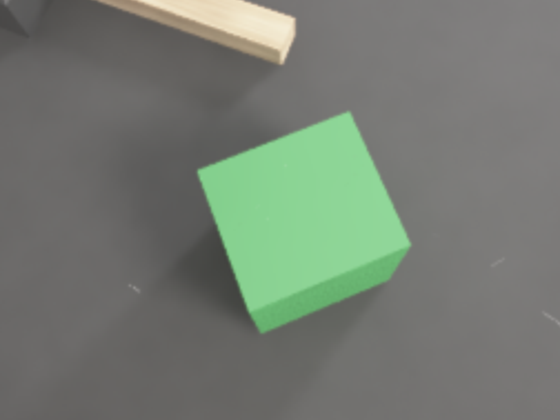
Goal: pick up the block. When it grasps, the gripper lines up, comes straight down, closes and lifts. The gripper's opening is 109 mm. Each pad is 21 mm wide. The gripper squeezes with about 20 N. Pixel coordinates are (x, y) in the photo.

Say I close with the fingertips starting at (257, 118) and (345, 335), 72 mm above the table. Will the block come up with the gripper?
Yes.
